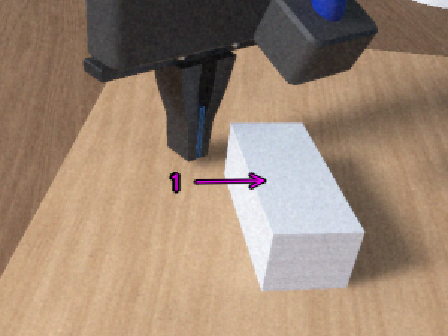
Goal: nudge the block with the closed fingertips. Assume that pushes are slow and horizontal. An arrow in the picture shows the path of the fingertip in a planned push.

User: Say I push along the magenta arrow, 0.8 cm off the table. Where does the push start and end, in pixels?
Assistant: From (196, 181) to (263, 180)

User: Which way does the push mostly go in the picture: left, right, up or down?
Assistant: right

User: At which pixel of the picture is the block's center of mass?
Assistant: (283, 198)

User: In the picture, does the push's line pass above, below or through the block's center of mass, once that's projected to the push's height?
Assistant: Above it

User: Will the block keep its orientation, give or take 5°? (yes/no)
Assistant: no
